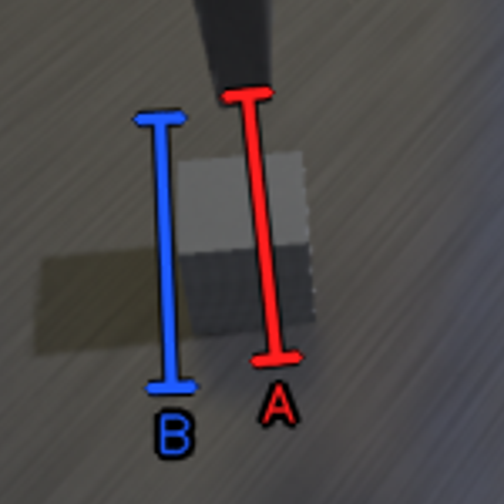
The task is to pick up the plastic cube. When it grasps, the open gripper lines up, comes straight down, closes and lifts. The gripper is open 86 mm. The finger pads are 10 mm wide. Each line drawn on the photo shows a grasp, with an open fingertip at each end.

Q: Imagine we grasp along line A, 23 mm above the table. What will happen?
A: It's held firmly, and lifts cleanly.
